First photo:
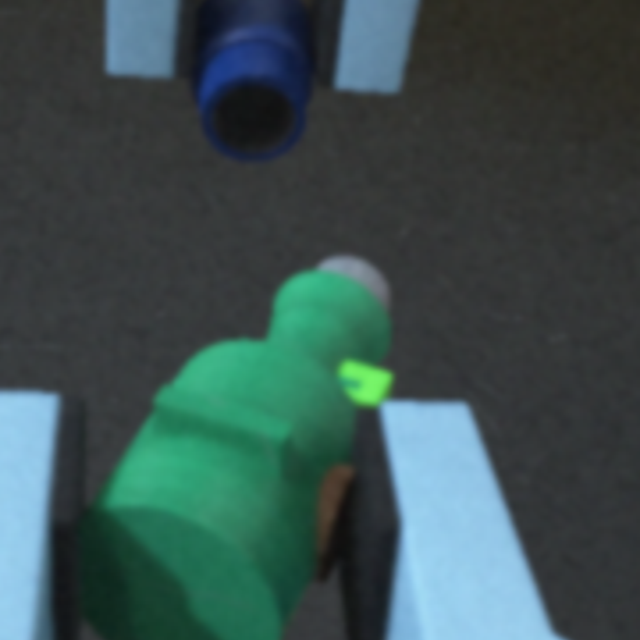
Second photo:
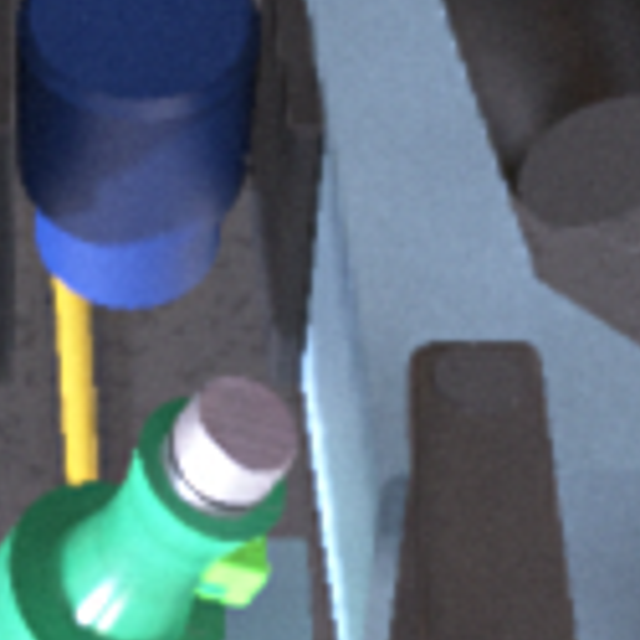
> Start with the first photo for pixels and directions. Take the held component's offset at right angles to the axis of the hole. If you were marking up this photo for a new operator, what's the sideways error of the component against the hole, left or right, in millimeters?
Right, 10.5 mm
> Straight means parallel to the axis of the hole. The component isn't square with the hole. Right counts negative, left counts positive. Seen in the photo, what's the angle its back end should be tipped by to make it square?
-21.2°
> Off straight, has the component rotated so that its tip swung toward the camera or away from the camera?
Away from the camera
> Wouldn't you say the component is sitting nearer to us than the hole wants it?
No
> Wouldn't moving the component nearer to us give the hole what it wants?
Yes
